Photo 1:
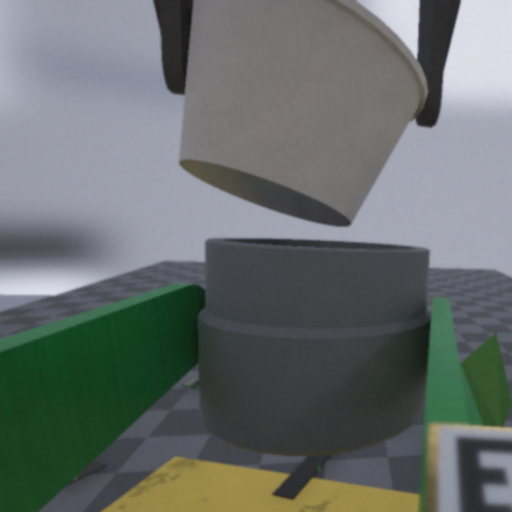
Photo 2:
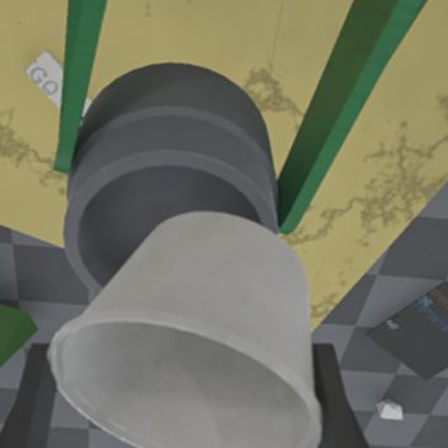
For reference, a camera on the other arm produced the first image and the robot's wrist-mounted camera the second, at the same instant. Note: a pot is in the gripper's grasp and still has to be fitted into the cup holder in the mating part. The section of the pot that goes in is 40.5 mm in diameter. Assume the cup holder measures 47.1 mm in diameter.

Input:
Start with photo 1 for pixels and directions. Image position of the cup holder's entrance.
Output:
x=324, y=243
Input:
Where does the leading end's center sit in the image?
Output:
x=270, y=197
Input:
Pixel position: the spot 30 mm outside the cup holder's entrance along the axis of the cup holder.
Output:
x=327, y=121
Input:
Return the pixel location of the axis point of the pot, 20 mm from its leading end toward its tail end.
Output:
x=295, y=122
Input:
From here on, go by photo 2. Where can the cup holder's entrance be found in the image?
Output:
x=171, y=247
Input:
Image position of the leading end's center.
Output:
x=223, y=275
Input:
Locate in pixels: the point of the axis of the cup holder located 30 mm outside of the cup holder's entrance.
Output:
x=167, y=335
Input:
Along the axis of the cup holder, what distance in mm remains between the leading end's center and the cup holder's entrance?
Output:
10.5 mm
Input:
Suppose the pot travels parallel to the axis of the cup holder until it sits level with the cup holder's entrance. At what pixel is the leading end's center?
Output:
x=222, y=247
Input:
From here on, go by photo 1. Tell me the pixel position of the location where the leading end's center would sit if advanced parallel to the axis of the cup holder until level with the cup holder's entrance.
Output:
x=270, y=241
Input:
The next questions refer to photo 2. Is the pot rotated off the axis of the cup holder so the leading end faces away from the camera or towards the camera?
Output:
Towards
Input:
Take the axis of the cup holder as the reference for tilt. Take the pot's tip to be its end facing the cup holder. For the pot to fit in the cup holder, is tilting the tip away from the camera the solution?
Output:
Yes
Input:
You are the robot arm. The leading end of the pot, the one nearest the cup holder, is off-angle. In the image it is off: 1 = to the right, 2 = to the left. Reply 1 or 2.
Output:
1
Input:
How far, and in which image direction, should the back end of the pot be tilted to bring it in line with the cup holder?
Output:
16° to the right
